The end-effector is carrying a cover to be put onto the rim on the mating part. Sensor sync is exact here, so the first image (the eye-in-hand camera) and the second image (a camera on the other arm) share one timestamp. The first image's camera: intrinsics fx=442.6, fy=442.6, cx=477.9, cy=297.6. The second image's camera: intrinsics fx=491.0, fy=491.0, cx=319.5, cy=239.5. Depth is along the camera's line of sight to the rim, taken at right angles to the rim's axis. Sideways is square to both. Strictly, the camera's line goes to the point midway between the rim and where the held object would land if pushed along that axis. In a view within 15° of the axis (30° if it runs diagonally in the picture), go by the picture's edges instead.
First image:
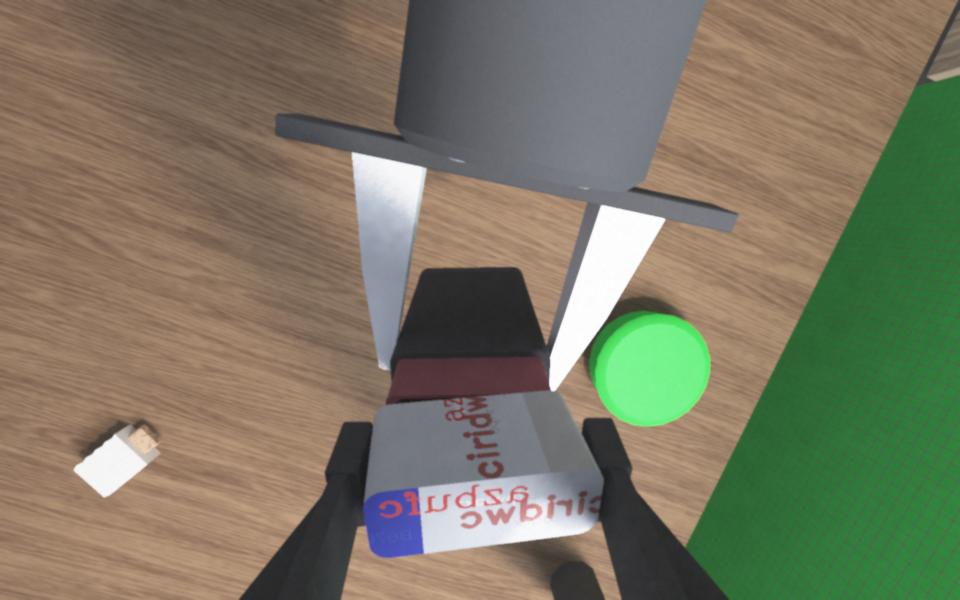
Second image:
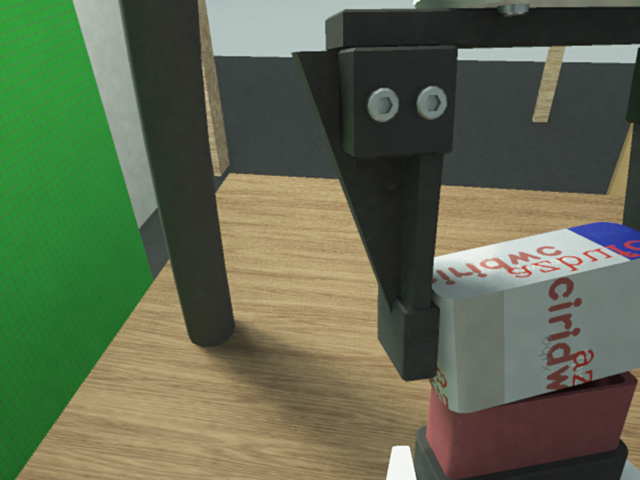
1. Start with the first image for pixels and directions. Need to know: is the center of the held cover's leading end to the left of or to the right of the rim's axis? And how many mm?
0.3 mm right
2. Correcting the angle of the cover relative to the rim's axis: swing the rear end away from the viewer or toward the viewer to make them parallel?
toward
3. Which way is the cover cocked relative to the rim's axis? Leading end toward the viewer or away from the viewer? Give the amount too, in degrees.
4 degrees toward
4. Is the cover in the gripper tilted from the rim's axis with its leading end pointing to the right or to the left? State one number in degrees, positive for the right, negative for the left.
-7
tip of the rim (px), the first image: (470, 418)
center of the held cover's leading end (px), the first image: (471, 426)
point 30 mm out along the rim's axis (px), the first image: (469, 503)
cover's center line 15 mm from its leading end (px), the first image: (479, 468)
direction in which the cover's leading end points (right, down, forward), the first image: [-0.13, -0.41, 0.90]
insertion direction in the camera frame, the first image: [-0.01, -0.36, 0.93]
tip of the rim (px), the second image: (533, 375)
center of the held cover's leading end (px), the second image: (534, 363)
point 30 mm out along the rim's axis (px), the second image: (556, 263)
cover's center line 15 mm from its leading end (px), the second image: (535, 308)
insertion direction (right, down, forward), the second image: [0.01, 0.91, 0.41]
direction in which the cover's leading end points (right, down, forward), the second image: [0.14, 0.92, 0.37]
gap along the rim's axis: 3.6 mm
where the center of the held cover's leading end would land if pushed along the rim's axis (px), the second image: (532, 375)
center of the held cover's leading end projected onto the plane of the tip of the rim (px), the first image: (471, 418)
